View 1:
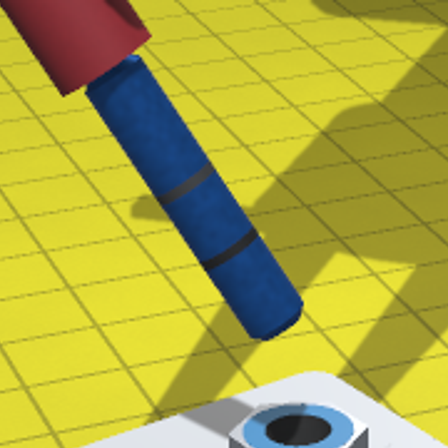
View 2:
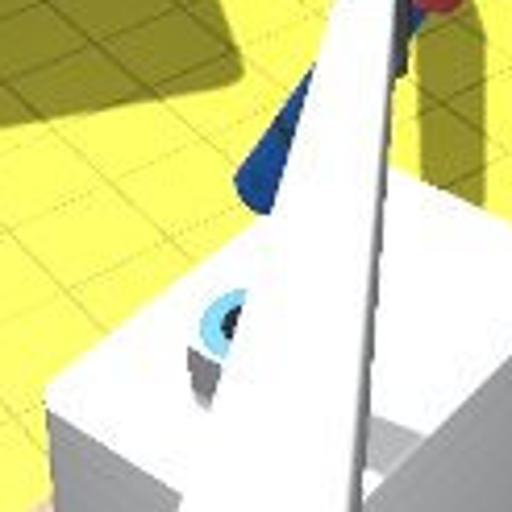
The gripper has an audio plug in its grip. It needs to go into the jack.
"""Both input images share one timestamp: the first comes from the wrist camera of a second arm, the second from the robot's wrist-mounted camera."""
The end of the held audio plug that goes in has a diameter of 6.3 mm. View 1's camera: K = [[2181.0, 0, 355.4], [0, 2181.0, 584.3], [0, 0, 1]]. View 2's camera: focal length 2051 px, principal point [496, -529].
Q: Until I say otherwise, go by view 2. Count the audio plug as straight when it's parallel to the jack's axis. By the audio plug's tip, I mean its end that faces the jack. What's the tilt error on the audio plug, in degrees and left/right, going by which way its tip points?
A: 33° left

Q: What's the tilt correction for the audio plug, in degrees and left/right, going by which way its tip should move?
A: 33° right

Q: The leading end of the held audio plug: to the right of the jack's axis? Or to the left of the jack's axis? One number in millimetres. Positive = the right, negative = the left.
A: 1

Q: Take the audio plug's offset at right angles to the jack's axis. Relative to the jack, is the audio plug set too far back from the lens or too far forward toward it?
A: Too far back from the lens, 3 mm.

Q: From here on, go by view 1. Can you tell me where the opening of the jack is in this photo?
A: [298, 430]

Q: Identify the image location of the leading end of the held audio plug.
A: [282, 327]

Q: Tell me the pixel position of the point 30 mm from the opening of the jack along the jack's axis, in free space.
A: [288, 152]

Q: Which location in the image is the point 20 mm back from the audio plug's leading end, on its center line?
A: [167, 155]

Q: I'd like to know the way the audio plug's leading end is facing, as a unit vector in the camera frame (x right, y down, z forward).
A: [0.54, 0.78, 0.32]

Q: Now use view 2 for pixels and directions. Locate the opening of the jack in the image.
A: [255, 323]

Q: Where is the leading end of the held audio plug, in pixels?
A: [256, 198]

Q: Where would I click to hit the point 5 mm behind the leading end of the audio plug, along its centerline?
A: [282, 162]

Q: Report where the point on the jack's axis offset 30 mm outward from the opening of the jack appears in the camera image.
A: [244, 70]

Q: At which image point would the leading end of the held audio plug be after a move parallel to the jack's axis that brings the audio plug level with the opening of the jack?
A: [260, 303]

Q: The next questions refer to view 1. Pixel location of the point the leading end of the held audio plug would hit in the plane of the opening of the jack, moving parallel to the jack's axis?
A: [286, 443]

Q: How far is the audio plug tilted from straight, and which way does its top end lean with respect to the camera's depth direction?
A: 11 degrees, top end away from the camera

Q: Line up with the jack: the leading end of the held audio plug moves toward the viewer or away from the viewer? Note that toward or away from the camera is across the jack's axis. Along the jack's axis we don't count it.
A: Away
